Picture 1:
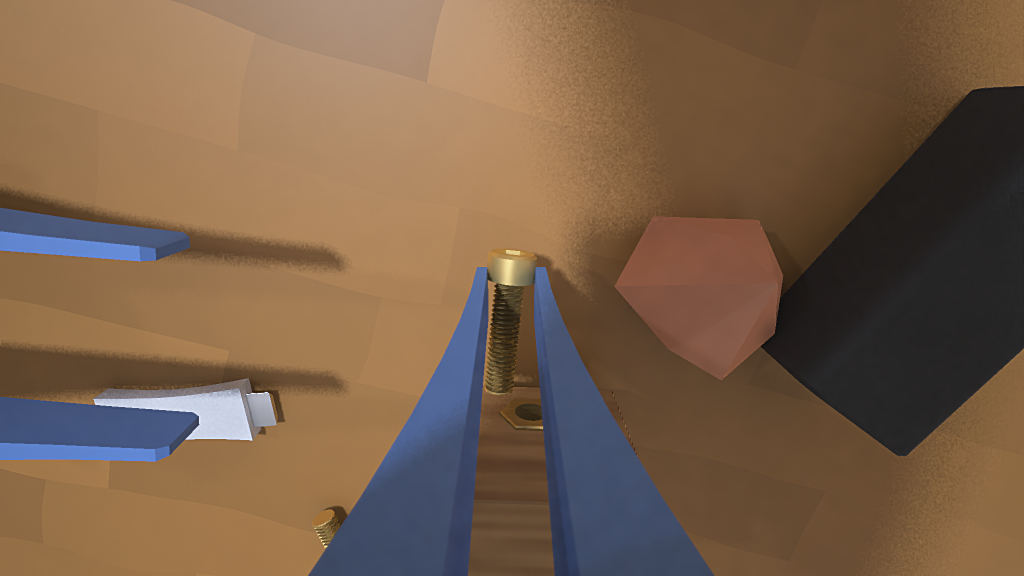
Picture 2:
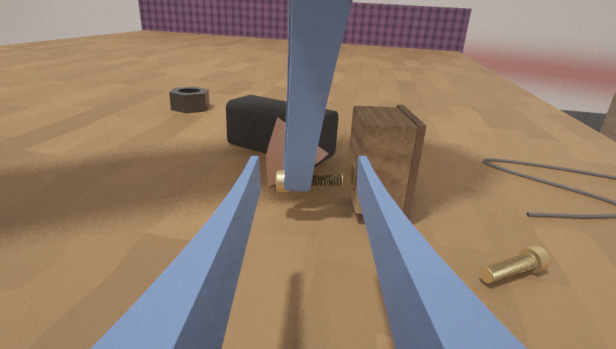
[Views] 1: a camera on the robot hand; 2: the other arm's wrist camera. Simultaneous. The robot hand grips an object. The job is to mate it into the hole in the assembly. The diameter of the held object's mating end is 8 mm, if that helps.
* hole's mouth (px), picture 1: [531, 411]
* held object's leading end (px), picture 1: [498, 389]
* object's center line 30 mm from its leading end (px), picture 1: [510, 280]
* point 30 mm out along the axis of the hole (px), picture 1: [538, 309]
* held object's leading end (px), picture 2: [342, 179]
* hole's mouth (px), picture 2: [352, 176]
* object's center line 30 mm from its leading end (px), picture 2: [289, 181]
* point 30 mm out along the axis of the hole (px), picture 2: [301, 174]
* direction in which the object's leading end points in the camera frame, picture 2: [1.00, -0.02, -0.01]
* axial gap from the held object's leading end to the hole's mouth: 7.4 mm
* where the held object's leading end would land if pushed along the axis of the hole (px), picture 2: [355, 180]
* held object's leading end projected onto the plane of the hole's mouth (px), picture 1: [497, 414]
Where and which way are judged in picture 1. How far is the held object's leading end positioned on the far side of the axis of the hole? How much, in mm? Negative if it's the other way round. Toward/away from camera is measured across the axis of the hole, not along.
-2.2
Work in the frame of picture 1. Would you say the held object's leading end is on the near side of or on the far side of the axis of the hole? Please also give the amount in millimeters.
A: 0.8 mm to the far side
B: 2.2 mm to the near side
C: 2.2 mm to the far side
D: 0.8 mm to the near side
B
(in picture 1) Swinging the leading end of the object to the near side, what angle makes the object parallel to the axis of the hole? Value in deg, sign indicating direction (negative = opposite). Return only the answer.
-4
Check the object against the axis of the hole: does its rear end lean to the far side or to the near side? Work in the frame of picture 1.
far side
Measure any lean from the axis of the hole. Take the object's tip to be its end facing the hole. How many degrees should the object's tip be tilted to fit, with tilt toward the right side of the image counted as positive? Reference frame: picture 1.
3°
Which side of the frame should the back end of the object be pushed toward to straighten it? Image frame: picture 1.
Left
